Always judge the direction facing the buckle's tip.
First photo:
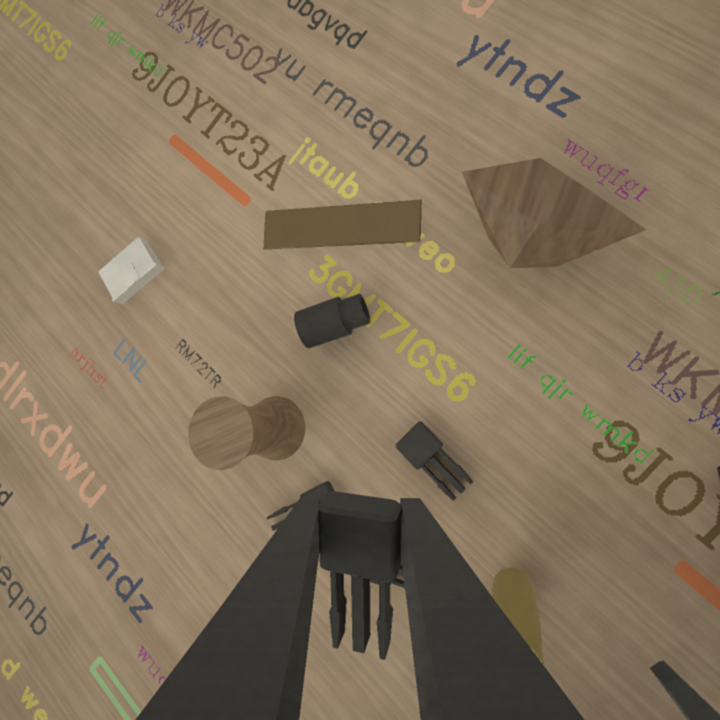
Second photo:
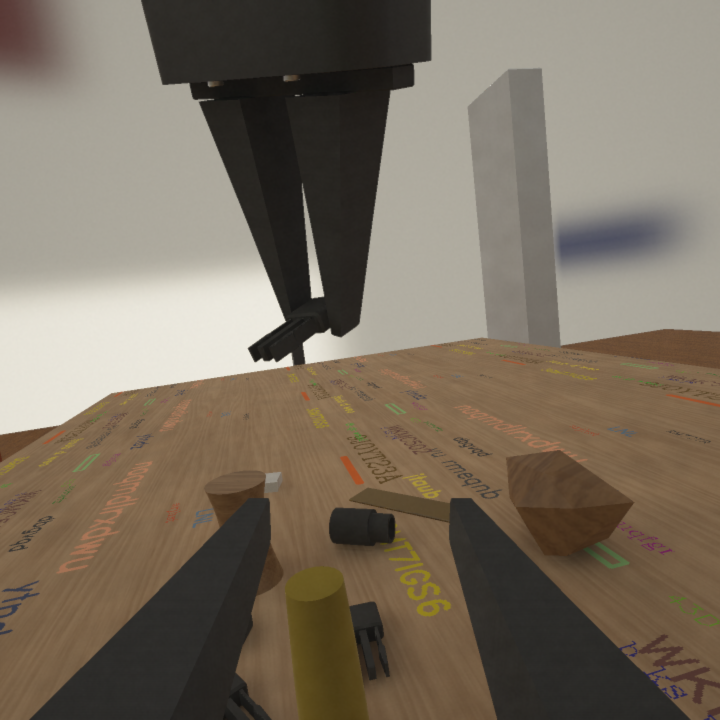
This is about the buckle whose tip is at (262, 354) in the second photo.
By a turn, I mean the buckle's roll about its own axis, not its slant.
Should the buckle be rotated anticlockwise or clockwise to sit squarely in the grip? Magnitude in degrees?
17 degrees clockwise
